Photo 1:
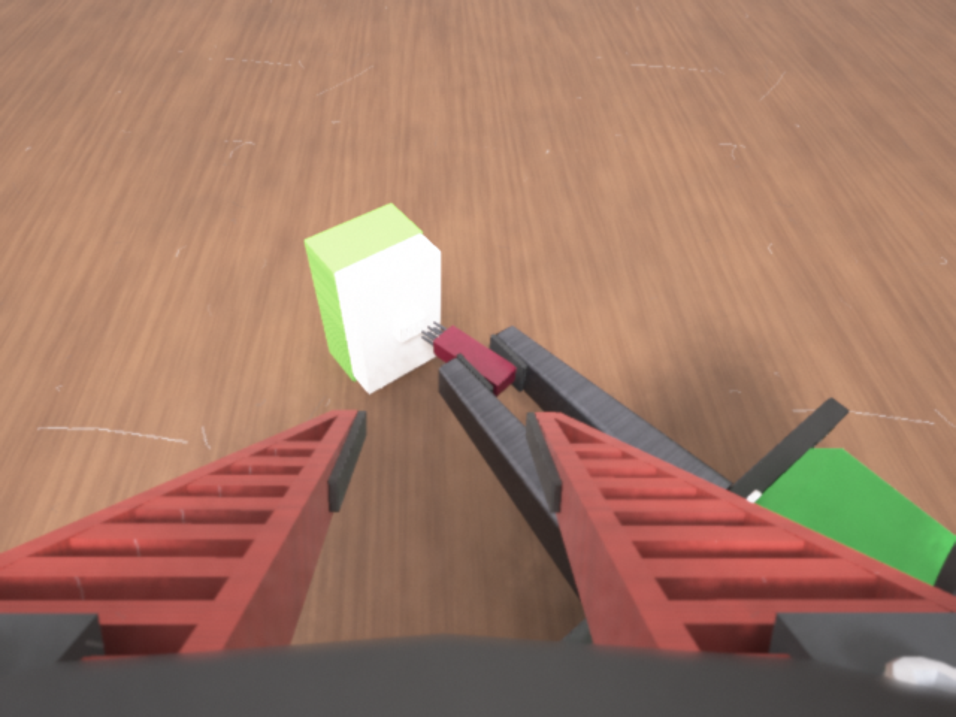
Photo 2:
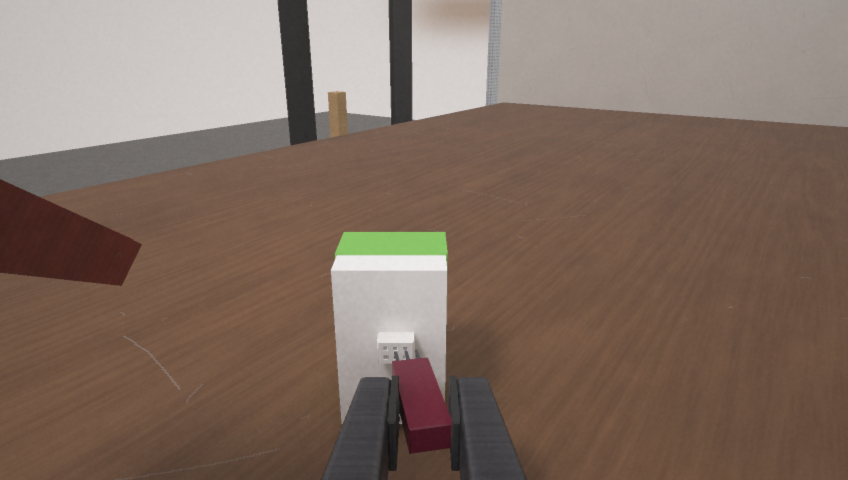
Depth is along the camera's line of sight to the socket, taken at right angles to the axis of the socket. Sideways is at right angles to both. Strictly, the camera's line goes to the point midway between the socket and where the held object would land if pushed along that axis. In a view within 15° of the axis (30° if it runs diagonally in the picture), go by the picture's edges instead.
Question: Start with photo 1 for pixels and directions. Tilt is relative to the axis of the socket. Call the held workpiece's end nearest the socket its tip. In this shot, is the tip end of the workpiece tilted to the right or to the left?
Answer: It's tilted to the left.
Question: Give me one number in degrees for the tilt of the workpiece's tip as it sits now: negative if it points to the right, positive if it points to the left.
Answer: +11°
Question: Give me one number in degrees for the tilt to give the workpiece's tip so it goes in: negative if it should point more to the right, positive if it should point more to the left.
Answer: -11°
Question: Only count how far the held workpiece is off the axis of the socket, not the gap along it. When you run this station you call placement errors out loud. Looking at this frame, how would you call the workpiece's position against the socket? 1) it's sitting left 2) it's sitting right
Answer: 2
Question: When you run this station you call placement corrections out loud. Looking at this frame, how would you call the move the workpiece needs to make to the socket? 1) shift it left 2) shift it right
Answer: 1
